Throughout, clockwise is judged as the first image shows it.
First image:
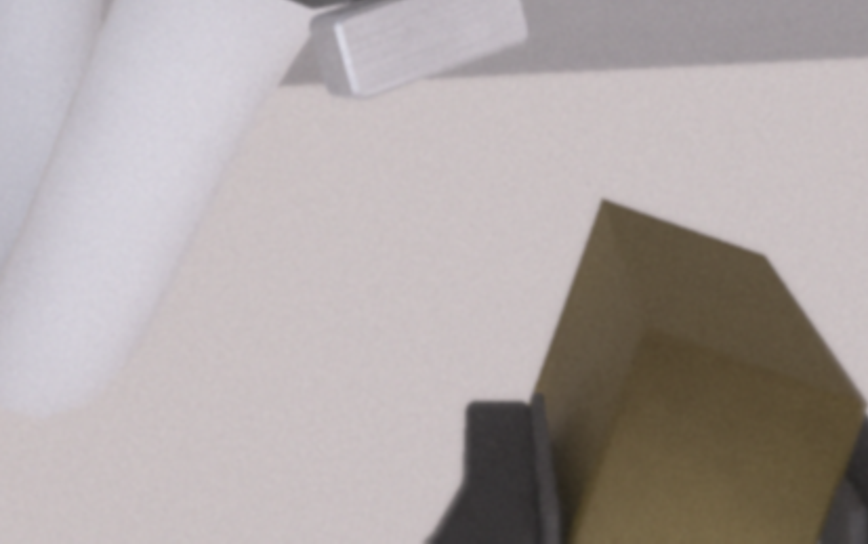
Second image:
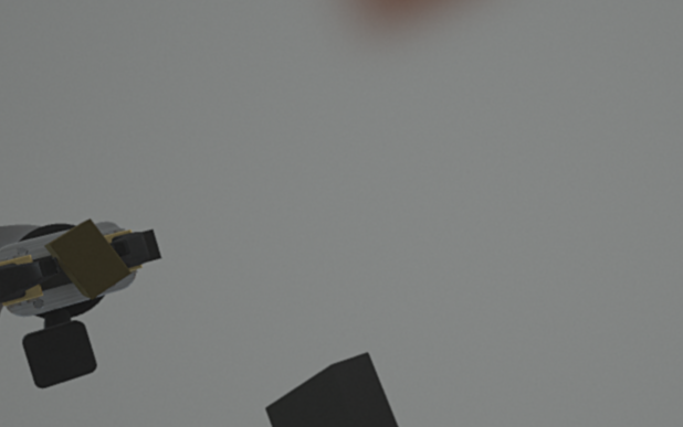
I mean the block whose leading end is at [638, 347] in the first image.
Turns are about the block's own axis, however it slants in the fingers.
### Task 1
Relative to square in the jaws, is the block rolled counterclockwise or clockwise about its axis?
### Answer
Clockwise
